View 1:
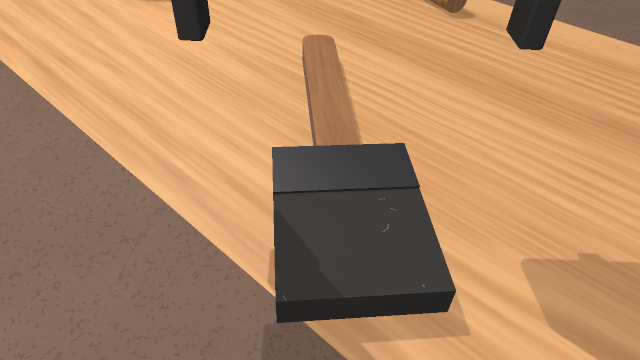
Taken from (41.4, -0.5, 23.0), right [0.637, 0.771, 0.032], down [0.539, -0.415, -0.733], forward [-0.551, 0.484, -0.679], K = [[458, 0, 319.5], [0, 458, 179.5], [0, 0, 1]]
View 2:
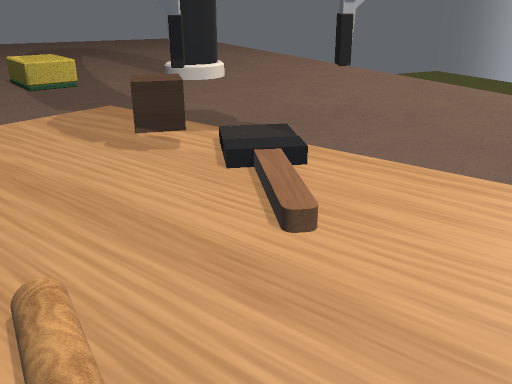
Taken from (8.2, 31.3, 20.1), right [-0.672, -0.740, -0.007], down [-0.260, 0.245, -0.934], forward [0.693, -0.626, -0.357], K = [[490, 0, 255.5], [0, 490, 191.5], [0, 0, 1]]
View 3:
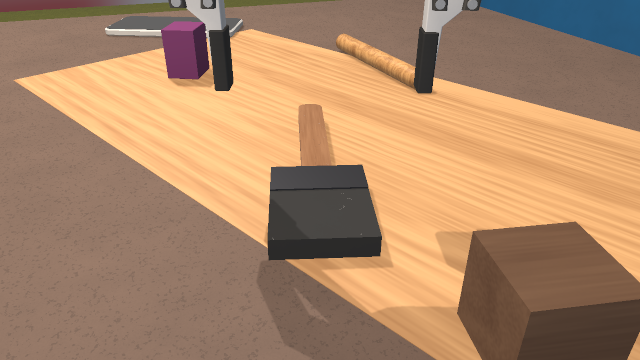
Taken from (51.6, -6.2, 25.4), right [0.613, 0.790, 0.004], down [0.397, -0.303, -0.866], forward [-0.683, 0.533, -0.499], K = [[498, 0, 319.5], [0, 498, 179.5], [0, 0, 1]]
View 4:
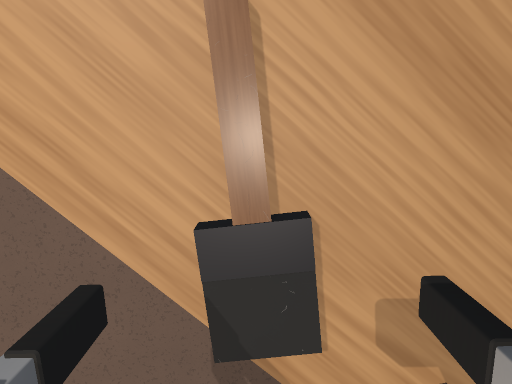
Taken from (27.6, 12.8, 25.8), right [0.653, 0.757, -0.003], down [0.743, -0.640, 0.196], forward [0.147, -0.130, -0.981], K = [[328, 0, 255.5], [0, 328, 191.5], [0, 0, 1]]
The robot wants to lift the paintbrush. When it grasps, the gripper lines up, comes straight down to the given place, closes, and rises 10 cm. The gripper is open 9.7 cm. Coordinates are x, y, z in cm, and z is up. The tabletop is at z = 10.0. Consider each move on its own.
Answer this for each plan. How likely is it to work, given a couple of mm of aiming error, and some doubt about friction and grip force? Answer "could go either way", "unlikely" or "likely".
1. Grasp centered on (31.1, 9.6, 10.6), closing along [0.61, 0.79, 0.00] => likely
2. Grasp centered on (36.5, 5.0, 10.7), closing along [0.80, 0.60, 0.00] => unlikely
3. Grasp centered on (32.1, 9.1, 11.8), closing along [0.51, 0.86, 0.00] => unlikely
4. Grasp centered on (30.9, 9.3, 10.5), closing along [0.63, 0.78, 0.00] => likely
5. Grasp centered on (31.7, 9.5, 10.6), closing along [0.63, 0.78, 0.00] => likely
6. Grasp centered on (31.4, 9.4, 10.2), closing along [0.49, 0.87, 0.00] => likely
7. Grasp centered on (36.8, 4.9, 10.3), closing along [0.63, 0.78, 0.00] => unlikely
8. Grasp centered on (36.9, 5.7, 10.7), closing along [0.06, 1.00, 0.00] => unlikely
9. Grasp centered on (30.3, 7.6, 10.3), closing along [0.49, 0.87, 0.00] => could go either way
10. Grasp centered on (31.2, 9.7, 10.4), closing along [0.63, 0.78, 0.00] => likely
